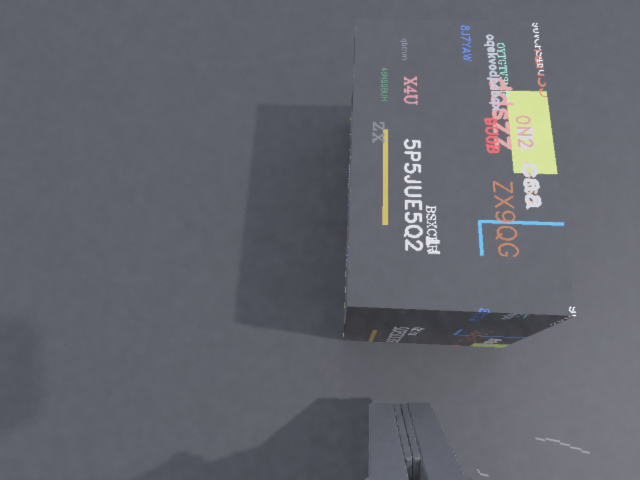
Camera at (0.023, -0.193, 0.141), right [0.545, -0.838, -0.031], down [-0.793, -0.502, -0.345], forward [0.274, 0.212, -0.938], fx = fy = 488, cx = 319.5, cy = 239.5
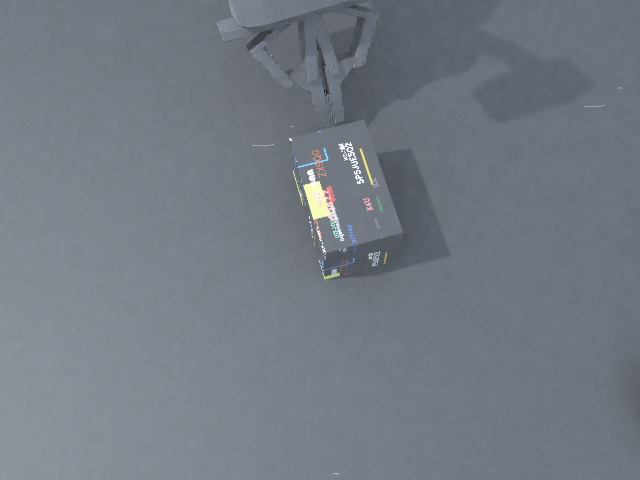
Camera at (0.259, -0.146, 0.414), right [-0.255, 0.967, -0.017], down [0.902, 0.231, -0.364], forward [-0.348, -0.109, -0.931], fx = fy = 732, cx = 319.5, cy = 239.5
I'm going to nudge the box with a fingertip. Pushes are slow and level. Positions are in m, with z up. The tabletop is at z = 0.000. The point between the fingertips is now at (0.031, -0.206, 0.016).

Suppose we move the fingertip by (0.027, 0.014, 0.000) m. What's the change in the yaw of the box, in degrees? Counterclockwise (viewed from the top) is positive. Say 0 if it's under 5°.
0

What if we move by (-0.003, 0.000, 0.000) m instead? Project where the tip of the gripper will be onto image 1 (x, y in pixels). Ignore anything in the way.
(393, 431)
